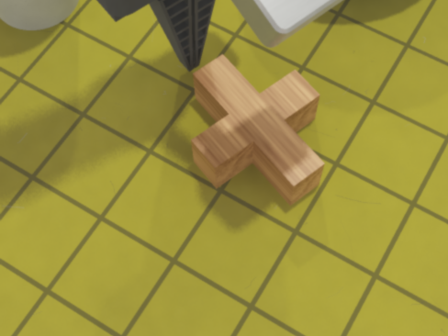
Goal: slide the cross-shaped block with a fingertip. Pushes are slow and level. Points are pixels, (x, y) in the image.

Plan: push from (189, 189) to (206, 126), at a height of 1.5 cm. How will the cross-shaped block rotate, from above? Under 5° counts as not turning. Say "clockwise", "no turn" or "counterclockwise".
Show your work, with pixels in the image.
In the image, it goes mostly up.
The center of mass is at (255, 128).
The push's line passes left of the center of mass.
Pushing up, left of the center of mass, turns it clockwise.
Answer: clockwise
